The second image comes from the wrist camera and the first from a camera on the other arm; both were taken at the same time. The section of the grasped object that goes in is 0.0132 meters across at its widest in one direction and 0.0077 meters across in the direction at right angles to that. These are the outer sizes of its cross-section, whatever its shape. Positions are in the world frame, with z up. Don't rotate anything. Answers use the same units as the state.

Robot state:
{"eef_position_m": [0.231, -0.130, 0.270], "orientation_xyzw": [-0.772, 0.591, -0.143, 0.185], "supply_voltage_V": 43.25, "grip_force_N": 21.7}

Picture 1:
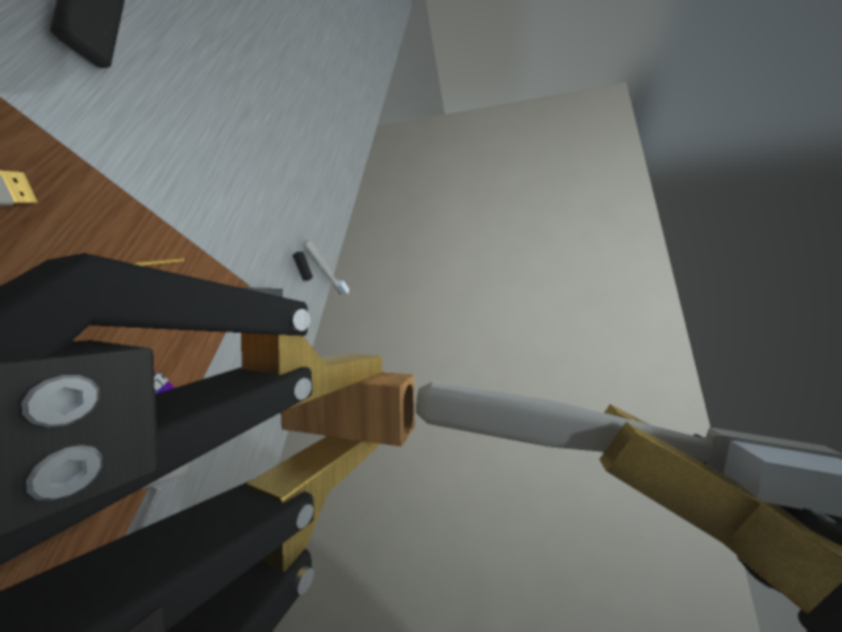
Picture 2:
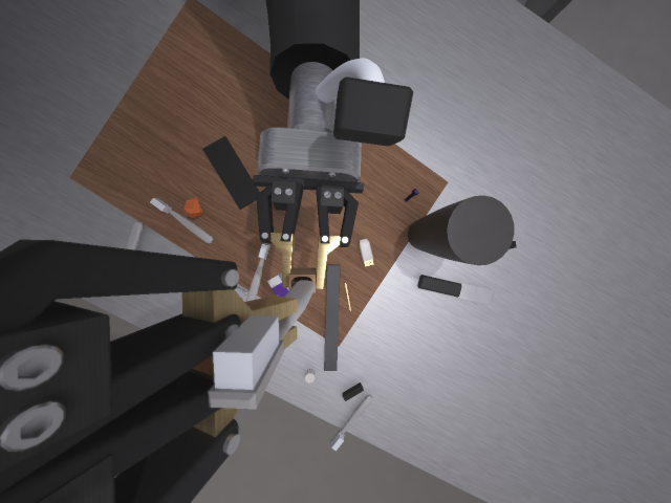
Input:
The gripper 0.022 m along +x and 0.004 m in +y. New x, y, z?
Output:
[0.253, -0.126, 0.270]
